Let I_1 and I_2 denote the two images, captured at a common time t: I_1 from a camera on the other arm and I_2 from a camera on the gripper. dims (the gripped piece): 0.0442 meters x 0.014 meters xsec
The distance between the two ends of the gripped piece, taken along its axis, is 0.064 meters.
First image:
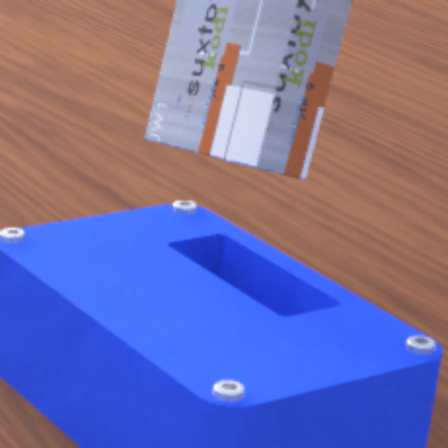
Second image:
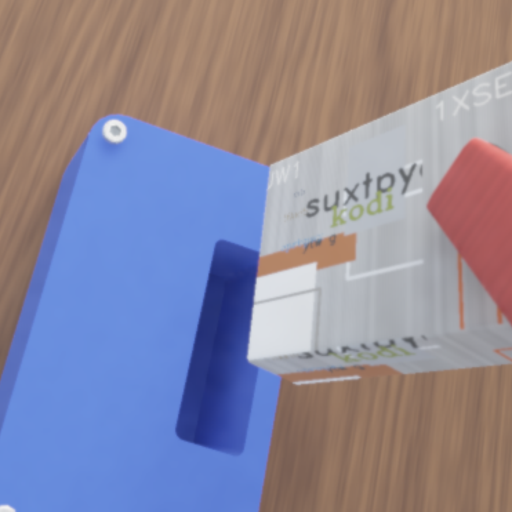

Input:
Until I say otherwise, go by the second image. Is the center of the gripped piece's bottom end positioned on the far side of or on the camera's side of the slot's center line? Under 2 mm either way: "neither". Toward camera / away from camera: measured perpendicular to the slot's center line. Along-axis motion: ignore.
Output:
Far side

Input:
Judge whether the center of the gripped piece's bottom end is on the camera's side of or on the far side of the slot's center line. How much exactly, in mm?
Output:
7 mm to the far side

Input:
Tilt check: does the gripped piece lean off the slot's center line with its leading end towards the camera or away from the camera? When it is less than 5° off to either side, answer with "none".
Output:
Towards

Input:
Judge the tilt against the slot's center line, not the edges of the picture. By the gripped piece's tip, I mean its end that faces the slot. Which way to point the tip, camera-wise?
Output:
Away from the camera.
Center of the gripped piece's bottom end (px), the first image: [221, 158]
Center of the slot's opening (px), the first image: [250, 272]
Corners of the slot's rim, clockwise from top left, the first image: [164, 243], [222, 233], [344, 304], [283, 317]
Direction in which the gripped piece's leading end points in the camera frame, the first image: [-0.24, 0.94, 0.25]
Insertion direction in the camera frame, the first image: [-0.05, 0.85, 0.52]
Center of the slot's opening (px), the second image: [228, 343]
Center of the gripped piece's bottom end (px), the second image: [283, 268]
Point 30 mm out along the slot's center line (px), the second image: [294, 330]
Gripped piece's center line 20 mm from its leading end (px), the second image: [365, 246]
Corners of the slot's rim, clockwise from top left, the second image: [216, 237], [278, 258], [242, 458], [173, 437]
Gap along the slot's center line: 22 mm
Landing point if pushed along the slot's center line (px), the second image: [237, 285]
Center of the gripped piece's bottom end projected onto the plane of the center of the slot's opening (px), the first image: [214, 252]

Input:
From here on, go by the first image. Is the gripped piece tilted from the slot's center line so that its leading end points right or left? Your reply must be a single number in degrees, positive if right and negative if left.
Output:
-9

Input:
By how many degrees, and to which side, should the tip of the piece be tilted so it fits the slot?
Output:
9° to the right
